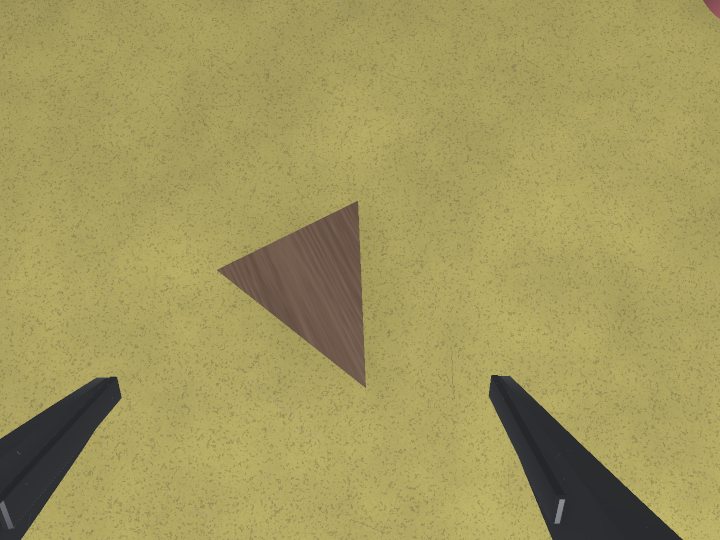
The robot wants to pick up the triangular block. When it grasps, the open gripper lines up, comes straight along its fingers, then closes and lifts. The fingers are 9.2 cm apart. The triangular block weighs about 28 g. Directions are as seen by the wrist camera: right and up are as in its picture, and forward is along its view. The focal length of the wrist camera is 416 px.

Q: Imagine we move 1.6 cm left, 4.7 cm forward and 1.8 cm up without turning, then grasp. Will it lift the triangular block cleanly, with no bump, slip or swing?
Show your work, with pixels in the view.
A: Open fingertips: (150, 300) and (405, 300)
Their height above the table: 3.5 cm
Way in: clear.
Between the pads: nothing. They close 1.4 cm short of it.
Answer: No.

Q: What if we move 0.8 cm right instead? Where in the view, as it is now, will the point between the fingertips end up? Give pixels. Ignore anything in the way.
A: (337, 385)

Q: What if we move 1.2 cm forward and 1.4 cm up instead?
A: (311, 323)
